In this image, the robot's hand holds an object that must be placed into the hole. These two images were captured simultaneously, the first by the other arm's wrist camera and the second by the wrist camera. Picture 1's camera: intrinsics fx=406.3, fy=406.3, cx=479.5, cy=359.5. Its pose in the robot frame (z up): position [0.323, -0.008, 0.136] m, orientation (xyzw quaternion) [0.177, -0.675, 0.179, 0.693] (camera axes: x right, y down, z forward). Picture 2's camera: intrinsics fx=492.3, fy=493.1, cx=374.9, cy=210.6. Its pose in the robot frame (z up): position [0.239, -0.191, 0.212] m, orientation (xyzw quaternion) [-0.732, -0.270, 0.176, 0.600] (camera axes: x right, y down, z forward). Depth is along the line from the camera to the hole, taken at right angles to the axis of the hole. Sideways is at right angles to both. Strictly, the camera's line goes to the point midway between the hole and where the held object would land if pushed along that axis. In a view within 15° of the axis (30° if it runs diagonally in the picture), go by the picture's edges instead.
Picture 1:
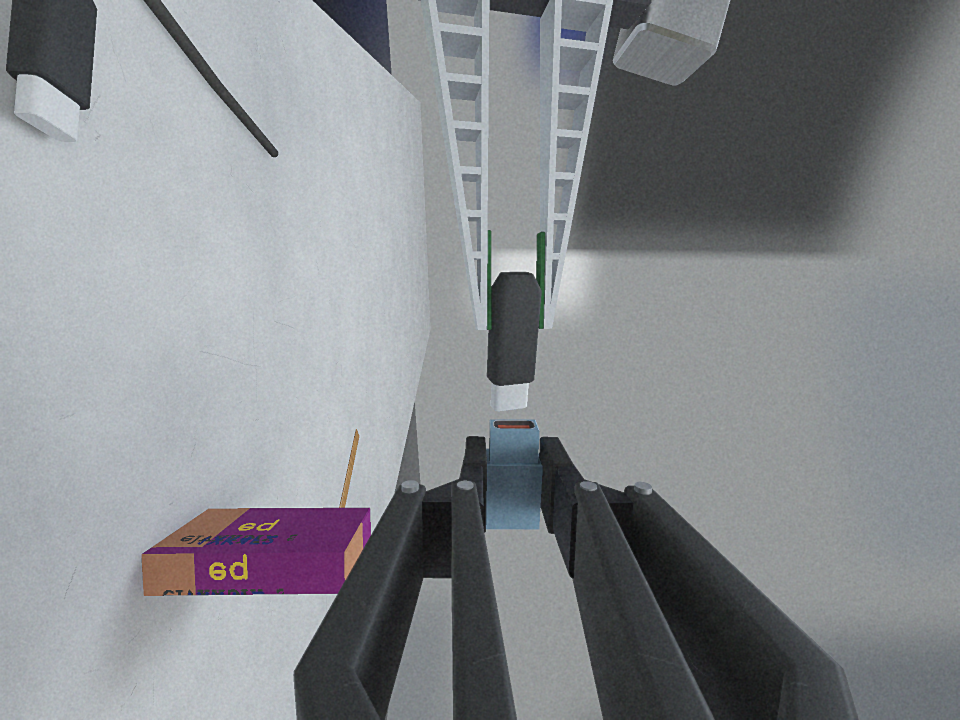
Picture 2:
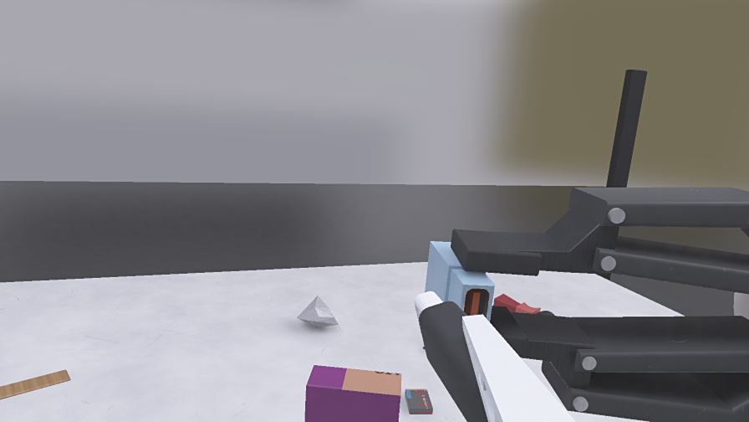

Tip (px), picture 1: [508, 406]
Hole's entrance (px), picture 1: [513, 424]
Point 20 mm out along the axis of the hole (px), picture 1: [515, 372]
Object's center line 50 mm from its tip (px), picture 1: [516, 281]
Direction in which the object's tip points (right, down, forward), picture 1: [-0.03, 0.94, 0.35]
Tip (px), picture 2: [428, 314]
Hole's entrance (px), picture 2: [475, 311]
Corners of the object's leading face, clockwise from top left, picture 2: [412, 296], [435, 289], [443, 332], [421, 339]
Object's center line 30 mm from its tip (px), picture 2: [468, 366]
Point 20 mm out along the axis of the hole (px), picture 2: [498, 343]
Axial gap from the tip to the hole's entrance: 1.6 mm
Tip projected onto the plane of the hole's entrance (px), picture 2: [427, 312]
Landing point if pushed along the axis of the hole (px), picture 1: [508, 409]
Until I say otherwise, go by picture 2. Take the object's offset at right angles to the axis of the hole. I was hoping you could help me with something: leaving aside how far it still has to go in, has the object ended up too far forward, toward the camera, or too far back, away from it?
forward
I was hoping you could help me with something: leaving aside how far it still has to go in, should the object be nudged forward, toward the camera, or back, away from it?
back
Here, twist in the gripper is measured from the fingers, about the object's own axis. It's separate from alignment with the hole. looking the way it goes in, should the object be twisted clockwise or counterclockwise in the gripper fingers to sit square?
clockwise
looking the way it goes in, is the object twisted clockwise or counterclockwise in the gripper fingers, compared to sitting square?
counterclockwise
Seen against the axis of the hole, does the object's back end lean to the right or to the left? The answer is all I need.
Right
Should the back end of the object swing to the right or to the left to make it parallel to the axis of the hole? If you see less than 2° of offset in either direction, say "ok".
Left
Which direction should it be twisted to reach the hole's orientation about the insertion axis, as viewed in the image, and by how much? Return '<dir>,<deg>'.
clockwise,17
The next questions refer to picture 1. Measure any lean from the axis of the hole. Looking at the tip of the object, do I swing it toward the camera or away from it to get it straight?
Toward
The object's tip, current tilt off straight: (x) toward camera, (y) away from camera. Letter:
y
